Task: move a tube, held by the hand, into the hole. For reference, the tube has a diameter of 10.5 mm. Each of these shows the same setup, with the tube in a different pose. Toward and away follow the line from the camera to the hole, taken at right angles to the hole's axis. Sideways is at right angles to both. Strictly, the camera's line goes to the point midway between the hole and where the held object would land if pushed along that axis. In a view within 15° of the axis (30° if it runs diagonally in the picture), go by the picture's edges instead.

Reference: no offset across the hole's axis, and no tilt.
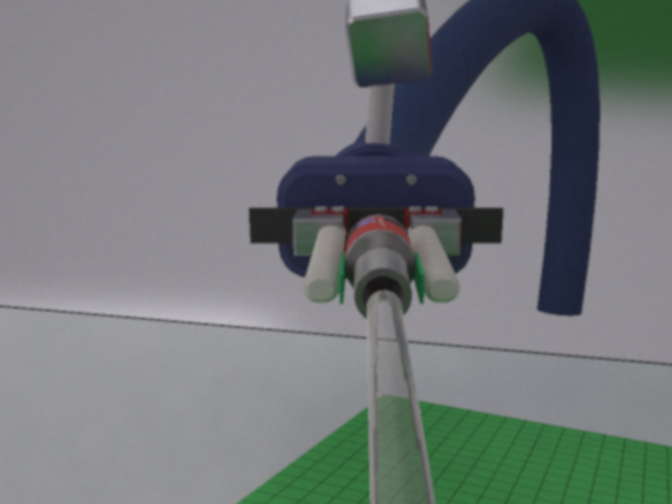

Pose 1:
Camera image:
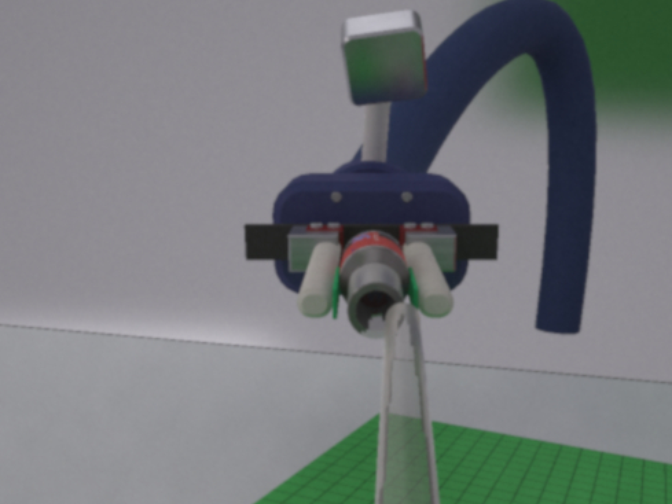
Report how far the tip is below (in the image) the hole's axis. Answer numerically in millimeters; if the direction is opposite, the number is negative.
-0.2
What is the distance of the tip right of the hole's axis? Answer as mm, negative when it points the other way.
7.8
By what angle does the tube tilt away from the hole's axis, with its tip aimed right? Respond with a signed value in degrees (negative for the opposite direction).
2
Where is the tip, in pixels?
(402,319)
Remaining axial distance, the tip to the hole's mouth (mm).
Hard to tell when looking along the axis: about 1 to 26 mm. A side view would help.

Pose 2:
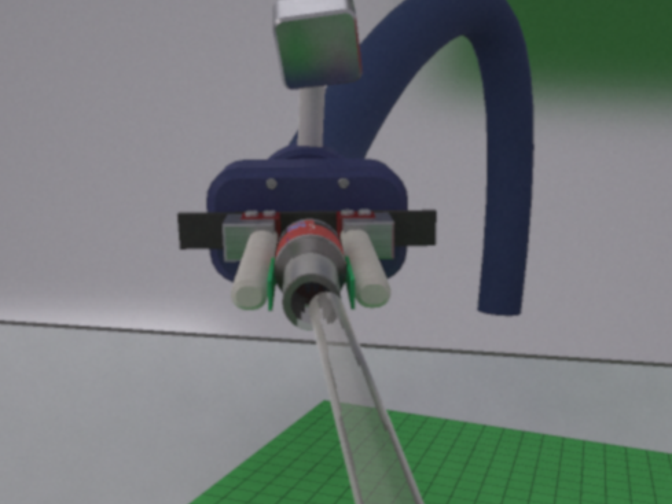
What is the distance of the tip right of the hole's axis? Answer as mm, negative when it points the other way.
4.2
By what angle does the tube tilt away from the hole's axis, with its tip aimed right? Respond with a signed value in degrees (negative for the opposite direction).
-3
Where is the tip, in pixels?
(326,309)
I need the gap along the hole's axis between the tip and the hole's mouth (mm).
8.0 mm

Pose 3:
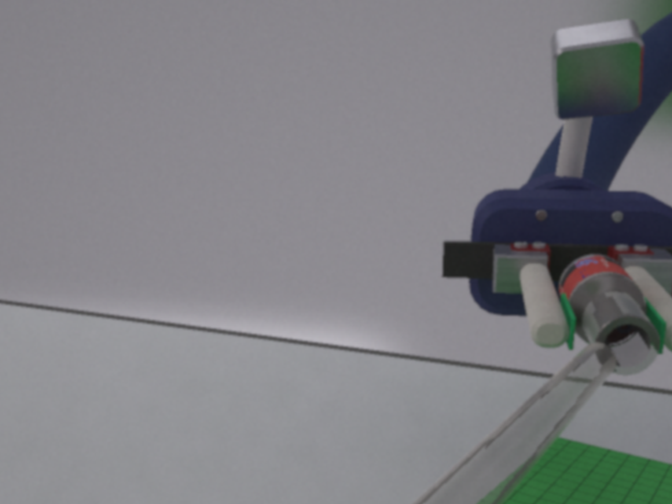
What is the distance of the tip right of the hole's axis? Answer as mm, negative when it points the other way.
-9.2
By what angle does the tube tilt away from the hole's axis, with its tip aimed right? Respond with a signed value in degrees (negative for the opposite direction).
14
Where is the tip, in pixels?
(597,360)
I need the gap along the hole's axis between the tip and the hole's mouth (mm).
6.8 mm

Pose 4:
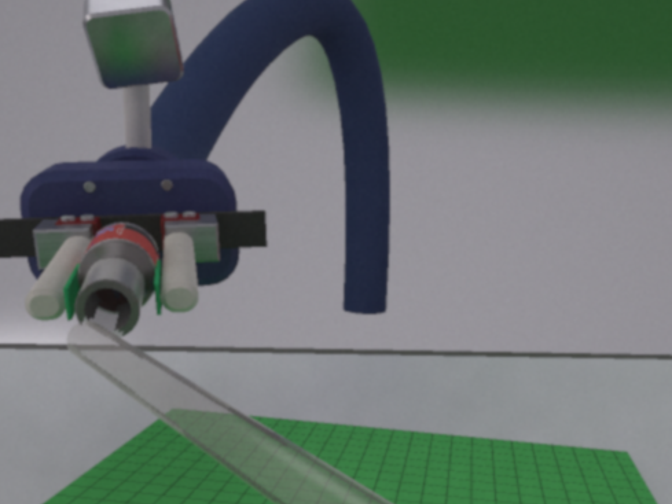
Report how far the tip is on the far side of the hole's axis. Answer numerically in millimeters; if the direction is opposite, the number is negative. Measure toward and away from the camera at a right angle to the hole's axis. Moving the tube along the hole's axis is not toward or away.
3.6
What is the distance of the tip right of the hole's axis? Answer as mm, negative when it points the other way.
-2.9
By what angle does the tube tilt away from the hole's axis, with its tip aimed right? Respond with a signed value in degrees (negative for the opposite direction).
-23
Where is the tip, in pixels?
(86,339)
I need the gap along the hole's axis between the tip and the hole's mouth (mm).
21.7 mm

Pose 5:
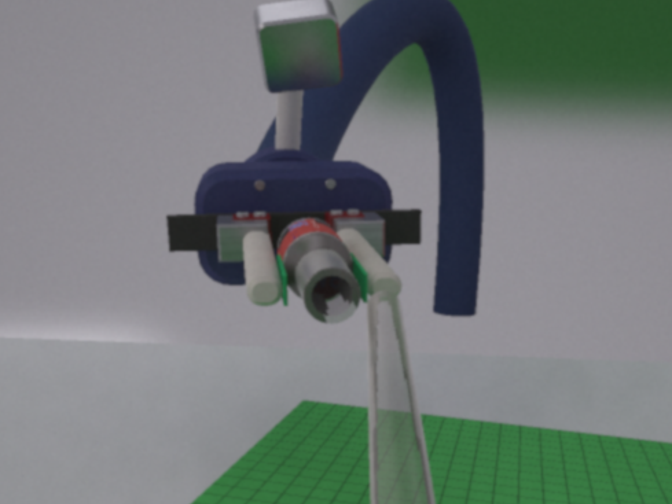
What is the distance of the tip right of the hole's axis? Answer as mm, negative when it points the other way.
11.9
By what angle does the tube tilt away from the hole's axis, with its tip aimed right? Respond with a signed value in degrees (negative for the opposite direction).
8
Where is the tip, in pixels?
(384,307)
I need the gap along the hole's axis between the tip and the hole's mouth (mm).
16.8 mm

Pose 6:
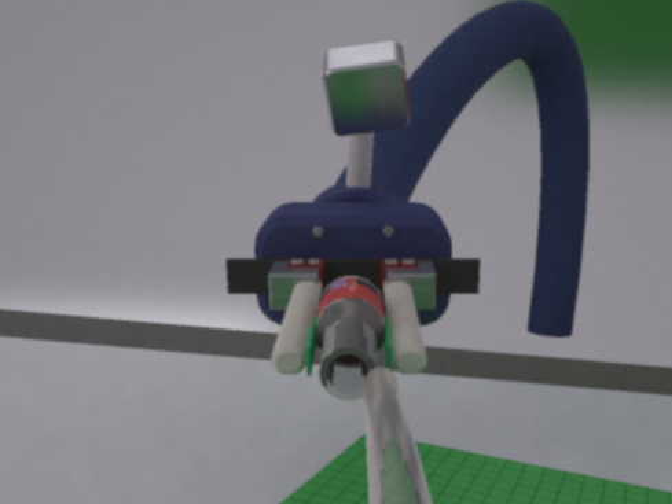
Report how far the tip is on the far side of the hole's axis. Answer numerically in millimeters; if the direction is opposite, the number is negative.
0.4
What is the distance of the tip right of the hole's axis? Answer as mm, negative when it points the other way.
10.2
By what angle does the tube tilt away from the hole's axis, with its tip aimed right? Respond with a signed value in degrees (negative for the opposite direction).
0
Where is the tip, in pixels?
(380,384)
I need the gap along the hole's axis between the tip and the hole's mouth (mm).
7.9 mm

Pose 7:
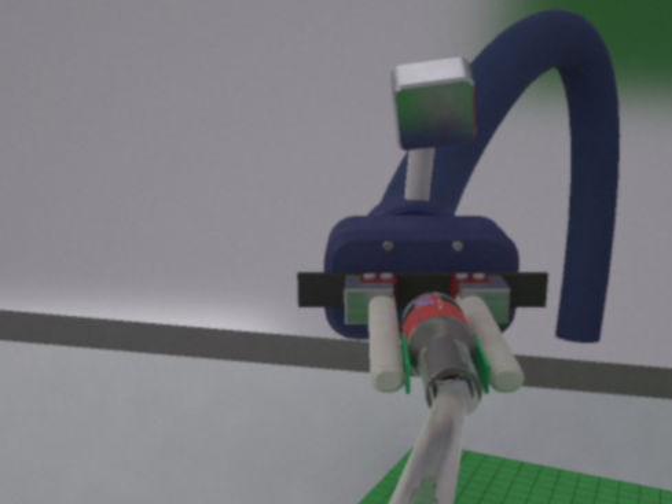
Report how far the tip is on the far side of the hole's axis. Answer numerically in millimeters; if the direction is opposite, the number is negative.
-1.5
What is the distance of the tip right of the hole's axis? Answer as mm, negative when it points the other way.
-2.0
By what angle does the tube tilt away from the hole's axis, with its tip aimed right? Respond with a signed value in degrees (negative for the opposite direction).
5
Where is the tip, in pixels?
(450,406)
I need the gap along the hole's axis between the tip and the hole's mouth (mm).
12.6 mm
